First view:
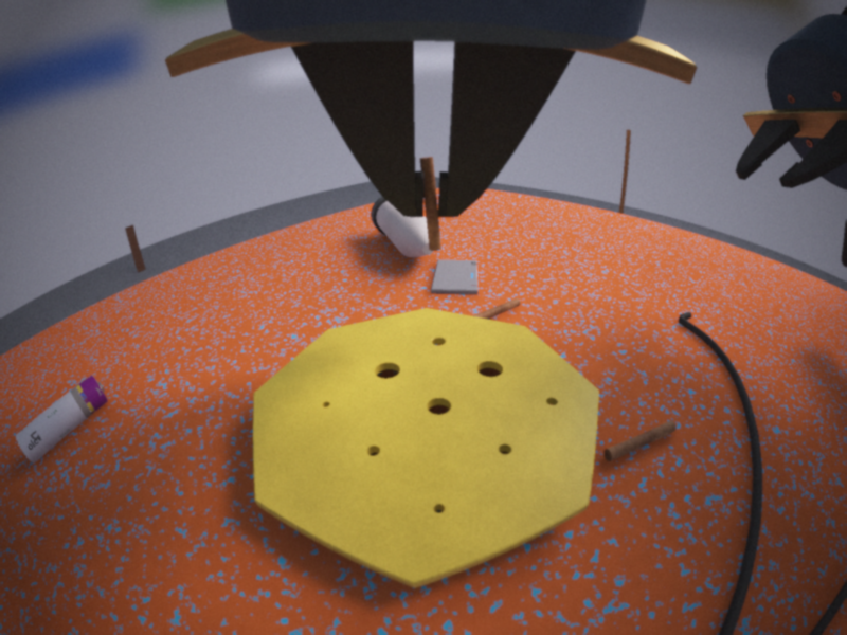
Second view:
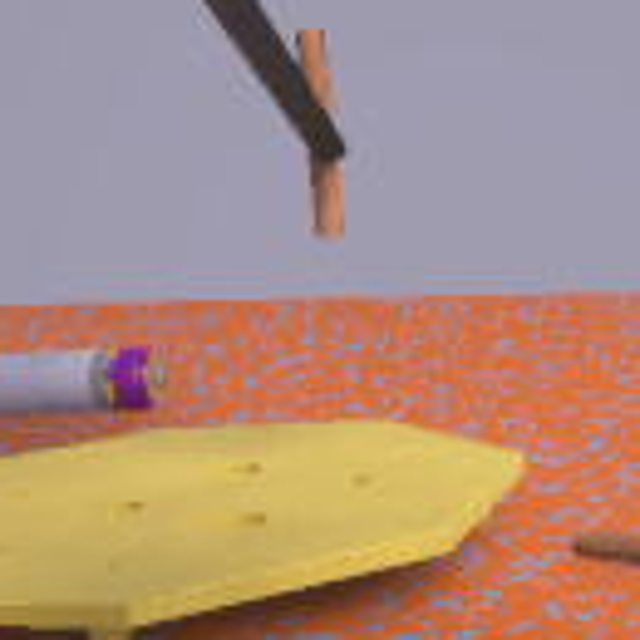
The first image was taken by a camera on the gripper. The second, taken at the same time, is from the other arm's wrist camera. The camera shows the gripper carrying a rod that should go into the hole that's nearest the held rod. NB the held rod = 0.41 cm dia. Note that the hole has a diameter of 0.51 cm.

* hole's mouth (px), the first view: (438, 341)
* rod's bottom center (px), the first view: (435, 248)
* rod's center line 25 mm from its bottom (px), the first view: (427, 172)
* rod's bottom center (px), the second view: (331, 237)
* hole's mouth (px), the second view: (351, 480)
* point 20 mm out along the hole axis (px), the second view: (336, 344)
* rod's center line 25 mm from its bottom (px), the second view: (312, 63)
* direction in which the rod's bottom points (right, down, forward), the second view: [0.11, 0.99, 0.08]
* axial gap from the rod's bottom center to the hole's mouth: 35.4 mm
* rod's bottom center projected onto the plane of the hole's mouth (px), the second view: (357, 479)
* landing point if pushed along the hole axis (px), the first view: (437, 339)
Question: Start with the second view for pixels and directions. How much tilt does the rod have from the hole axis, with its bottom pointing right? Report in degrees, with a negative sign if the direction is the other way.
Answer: 0
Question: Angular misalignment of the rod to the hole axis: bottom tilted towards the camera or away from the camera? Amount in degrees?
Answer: towards, 4°
